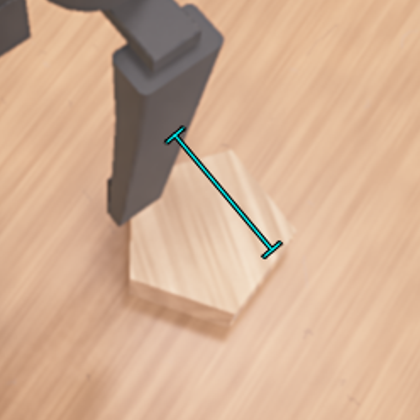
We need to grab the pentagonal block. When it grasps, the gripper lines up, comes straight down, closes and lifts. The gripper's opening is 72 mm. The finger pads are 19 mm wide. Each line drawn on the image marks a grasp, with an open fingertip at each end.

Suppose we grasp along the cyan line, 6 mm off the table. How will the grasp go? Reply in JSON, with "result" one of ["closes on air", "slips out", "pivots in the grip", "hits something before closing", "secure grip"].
{"result": "hits something before closing"}
